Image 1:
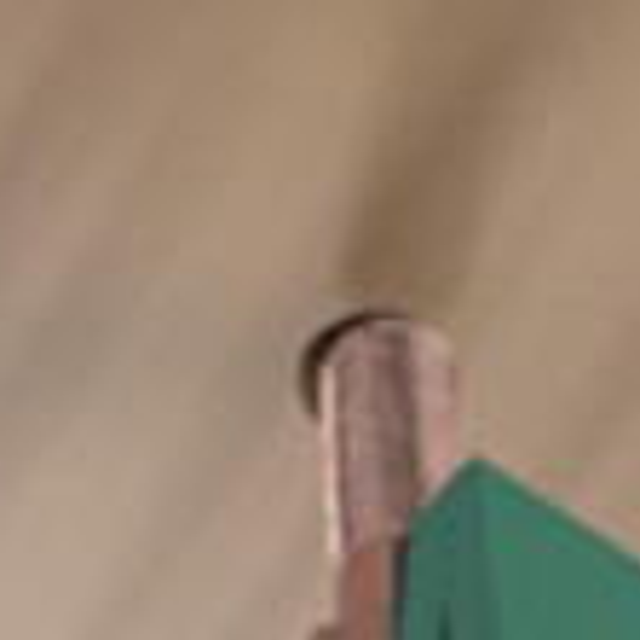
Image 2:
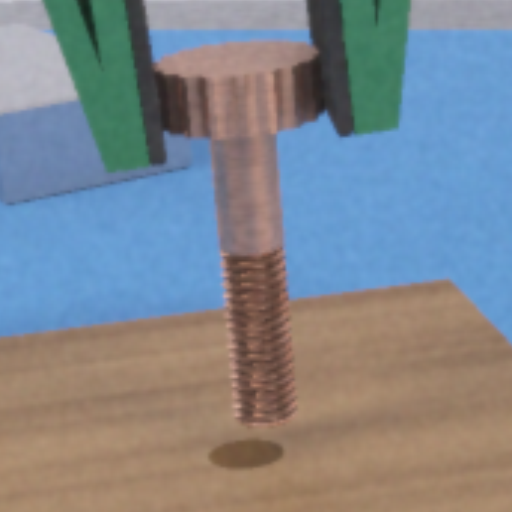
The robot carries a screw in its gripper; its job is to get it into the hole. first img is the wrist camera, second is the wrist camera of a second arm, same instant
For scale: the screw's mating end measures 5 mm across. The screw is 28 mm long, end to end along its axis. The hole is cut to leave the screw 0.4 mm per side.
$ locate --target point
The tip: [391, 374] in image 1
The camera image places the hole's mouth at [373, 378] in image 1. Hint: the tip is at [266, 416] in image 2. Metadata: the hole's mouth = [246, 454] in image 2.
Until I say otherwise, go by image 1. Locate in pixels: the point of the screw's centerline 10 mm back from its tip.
[401, 526]

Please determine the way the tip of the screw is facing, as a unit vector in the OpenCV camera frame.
[-0.04, -0.58, 0.81]

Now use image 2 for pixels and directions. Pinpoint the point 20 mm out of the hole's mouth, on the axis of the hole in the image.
[225, 200]

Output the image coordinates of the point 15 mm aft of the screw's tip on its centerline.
[250, 227]

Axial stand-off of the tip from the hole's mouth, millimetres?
2.7 mm

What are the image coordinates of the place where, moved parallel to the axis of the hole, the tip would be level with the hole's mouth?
[268, 448]

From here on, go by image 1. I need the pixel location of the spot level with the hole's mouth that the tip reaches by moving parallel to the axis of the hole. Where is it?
[389, 337]

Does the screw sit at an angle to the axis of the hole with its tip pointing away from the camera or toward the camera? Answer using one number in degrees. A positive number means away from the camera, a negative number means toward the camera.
-1

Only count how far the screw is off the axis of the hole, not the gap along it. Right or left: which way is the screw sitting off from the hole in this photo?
right

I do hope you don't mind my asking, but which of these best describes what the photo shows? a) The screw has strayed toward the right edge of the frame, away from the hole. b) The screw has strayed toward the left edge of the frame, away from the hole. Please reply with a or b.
a

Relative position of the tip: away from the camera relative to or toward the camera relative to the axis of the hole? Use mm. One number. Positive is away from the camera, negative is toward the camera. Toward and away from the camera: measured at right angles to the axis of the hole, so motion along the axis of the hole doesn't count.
-1.7
